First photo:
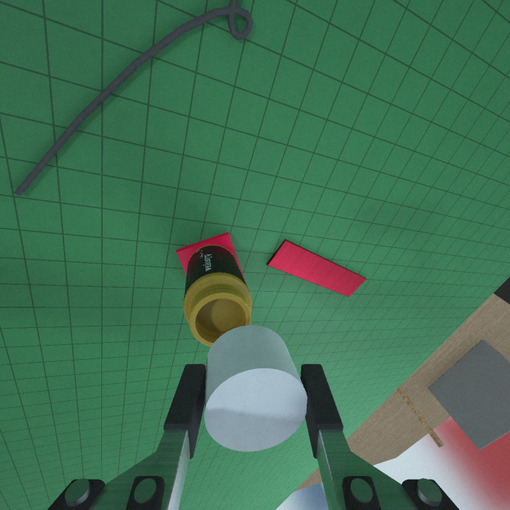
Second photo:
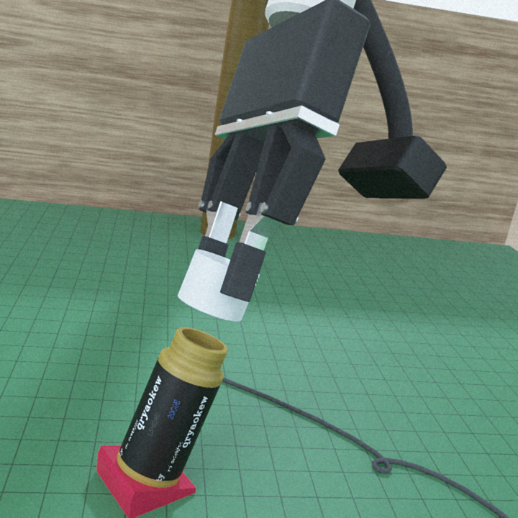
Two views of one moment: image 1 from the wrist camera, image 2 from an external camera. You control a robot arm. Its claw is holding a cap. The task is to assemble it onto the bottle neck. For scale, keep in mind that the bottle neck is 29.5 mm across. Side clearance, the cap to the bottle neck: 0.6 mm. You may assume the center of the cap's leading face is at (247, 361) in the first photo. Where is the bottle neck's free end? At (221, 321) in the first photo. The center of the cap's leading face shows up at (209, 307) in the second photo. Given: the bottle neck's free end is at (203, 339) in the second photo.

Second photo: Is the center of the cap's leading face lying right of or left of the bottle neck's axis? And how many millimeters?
Left, 3 mm

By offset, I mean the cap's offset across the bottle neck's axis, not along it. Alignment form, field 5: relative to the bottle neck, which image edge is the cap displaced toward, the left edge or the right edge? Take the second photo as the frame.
Left edge

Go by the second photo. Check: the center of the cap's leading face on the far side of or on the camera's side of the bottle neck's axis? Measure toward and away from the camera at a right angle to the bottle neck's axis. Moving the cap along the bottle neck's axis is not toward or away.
Camera's side

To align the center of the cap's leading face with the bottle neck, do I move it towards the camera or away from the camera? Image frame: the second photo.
Away
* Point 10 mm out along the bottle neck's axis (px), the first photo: (223, 333)
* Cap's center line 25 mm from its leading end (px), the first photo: (257, 411)
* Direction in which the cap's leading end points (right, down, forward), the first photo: [-0.15, -0.28, 0.95]
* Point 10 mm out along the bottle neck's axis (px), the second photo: (210, 322)
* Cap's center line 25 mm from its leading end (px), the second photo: (227, 262)
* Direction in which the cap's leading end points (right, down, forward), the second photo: [-0.38, 0.92, 0.07]
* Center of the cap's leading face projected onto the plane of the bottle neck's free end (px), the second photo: (194, 342)
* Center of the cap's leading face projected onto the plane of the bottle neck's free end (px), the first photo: (240, 333)

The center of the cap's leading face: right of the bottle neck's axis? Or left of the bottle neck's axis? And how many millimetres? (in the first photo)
Right, 8 mm

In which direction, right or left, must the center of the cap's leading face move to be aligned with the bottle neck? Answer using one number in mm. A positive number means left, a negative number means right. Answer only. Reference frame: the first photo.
8
